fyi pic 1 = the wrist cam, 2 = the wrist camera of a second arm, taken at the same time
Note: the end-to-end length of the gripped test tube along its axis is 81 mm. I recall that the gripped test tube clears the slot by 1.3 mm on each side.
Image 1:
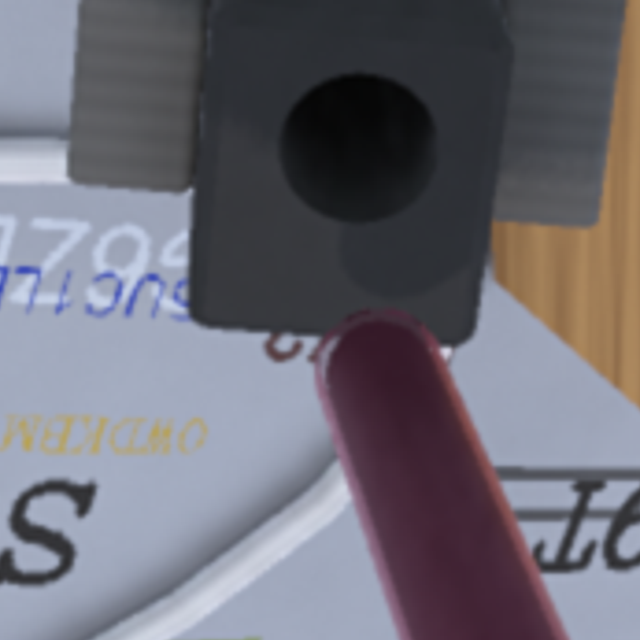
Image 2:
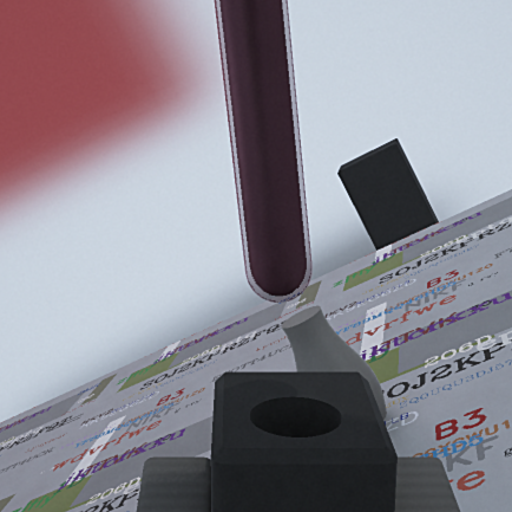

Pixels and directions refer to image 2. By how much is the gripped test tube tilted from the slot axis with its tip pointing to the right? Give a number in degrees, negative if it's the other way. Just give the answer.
6
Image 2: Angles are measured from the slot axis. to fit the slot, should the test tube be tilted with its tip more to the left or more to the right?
left
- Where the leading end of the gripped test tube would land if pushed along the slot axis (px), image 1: (362, 278)
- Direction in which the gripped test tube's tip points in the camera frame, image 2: [0.11, 0.96, 0.25]
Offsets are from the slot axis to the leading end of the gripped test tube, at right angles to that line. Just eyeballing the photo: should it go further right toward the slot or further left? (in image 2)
It should go further right.
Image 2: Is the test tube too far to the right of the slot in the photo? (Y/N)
N
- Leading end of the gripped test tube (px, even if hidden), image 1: (369, 346)
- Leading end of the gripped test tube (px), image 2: (281, 300)
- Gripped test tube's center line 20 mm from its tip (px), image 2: (266, 151)
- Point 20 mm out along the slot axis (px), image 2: (298, 260)
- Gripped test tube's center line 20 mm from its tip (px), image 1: (420, 477)
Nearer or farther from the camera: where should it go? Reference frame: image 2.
nearer
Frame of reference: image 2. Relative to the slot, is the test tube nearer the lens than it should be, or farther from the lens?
Farther
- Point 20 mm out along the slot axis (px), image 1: (371, 257)
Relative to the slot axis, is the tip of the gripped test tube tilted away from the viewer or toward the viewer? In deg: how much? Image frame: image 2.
2° away
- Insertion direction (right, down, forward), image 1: [-0.09, -0.39, 0.92]
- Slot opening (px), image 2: (295, 416)
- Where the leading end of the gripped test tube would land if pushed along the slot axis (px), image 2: (280, 383)
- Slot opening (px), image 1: (359, 148)
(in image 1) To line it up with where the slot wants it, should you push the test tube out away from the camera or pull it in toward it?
Pull in
